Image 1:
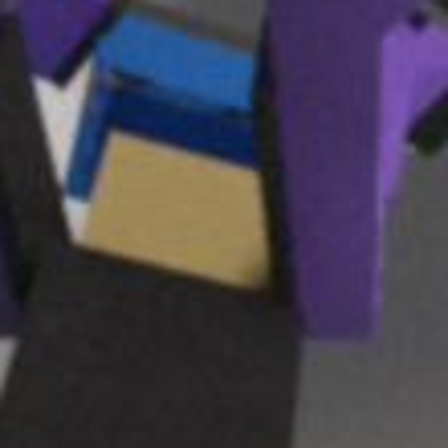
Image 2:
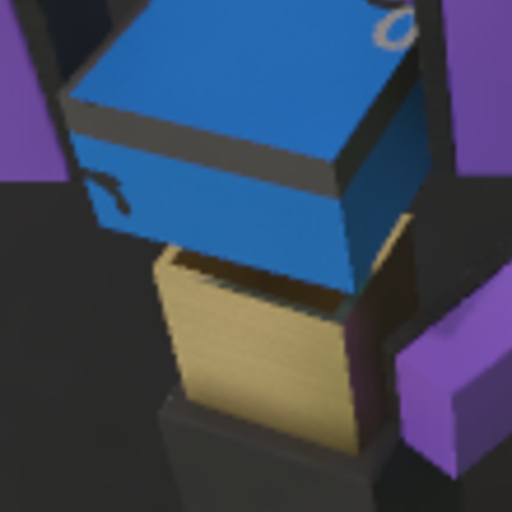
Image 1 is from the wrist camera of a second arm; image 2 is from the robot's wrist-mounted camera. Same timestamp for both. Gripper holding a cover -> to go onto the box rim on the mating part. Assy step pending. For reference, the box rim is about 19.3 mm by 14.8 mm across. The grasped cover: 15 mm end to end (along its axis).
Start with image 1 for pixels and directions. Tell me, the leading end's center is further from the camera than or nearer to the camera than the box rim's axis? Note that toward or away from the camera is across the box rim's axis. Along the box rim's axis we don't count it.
further

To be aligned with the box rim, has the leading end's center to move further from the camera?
no

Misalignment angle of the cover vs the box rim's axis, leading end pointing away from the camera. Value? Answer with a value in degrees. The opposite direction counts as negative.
0

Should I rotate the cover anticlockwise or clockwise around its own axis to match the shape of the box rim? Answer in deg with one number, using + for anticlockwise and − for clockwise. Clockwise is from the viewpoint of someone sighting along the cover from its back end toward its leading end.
-1

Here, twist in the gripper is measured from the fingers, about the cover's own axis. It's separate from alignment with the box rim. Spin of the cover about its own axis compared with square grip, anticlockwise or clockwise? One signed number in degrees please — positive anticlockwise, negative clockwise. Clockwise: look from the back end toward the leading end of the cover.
-20

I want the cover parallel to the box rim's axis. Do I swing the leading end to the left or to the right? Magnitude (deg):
right, 2°
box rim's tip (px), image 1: (188, 210)
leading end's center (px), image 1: (180, 165)
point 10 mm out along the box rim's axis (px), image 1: (200, 155)
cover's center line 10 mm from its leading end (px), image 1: (194, 116)
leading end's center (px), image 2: (279, 184)
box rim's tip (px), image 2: (284, 240)
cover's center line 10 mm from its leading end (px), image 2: (261, 98)
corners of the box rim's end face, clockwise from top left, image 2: (232, 163), (411, 215), (341, 325), (152, 266)
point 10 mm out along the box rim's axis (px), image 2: (270, 163)
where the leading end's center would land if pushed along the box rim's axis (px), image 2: (291, 259)
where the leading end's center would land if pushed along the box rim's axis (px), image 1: (168, 219)

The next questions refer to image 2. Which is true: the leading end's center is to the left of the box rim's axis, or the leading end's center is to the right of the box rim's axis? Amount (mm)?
0 mm

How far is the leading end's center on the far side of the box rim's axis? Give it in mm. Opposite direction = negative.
-3

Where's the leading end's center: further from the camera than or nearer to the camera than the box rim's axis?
nearer
